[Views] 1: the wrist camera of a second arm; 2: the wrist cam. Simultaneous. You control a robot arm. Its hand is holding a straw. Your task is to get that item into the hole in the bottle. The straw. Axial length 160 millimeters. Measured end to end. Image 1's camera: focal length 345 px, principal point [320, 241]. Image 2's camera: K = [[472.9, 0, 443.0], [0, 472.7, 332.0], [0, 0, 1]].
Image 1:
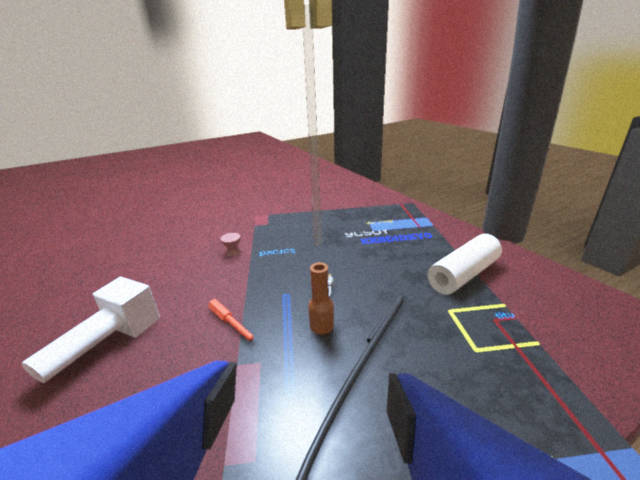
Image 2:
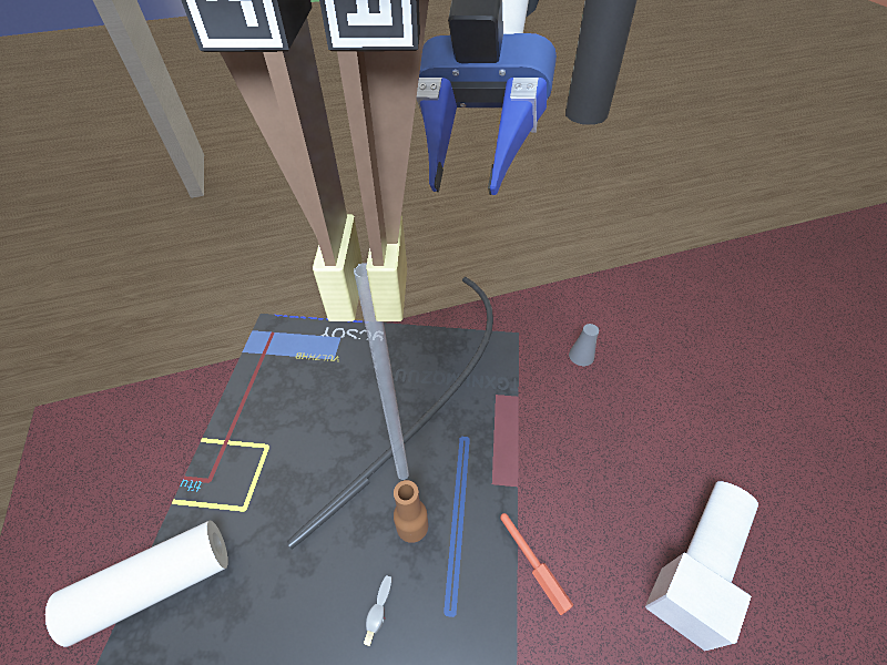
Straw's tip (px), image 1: [318, 243]
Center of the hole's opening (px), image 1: [319, 267]
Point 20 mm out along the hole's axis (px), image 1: [318, 247]
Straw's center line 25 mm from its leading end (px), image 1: [316, 215]
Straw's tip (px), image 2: [403, 474]
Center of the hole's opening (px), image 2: [405, 492]
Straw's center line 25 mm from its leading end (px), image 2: [399, 455]
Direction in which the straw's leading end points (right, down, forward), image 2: [0.01, 0.63, 0.78]
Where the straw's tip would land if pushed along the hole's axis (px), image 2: [406, 489]
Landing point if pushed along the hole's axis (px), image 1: [319, 268]

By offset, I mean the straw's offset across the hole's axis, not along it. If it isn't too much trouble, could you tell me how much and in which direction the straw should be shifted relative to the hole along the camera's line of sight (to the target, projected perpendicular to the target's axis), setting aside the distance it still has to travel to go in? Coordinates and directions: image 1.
1.5 mm away from the camera

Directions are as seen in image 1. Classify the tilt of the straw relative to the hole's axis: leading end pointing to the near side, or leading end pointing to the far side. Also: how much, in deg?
0°
